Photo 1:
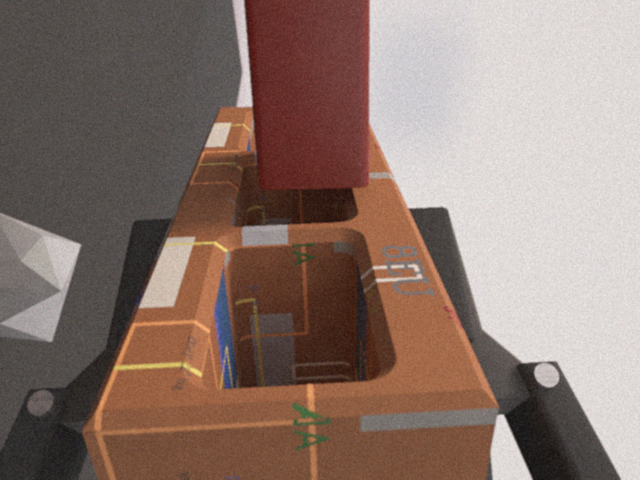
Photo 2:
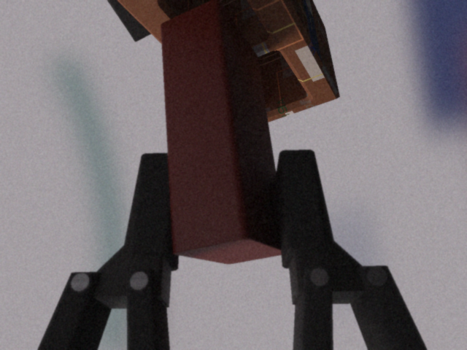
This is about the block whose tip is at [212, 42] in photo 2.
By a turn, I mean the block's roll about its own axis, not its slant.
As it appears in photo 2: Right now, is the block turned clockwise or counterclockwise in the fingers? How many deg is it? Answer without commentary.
25° counterclockwise
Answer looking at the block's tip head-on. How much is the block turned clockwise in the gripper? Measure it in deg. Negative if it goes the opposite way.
25
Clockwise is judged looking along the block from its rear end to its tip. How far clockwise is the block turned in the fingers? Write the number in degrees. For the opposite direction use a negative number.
-25
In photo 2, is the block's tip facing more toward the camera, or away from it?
Away
